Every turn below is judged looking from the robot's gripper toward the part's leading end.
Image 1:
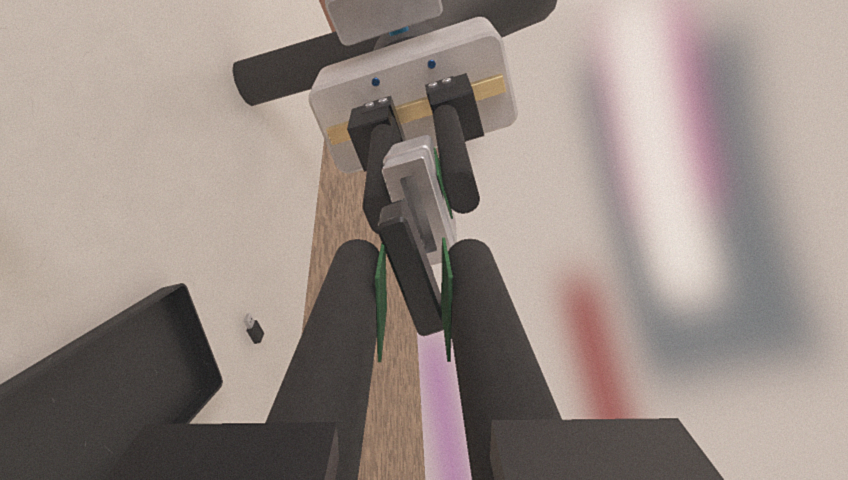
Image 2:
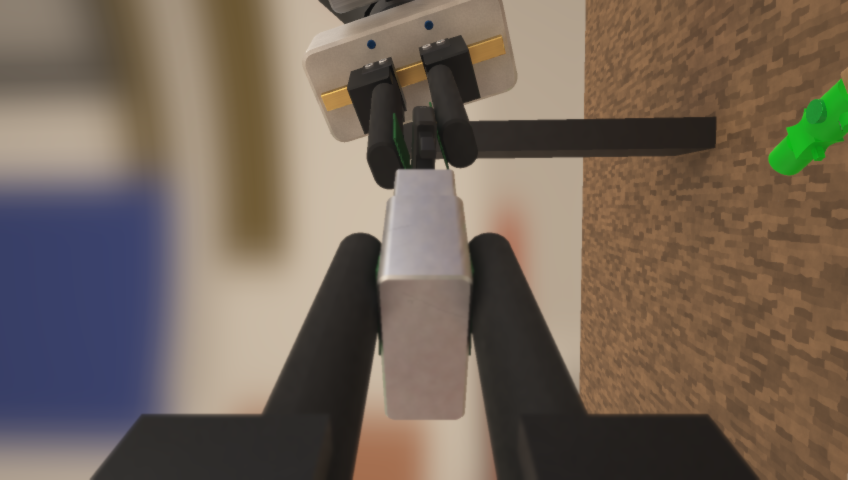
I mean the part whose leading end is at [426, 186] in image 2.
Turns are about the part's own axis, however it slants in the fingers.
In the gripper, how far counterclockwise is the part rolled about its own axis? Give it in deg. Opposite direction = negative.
19

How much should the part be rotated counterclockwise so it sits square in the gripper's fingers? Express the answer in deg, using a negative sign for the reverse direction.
-19
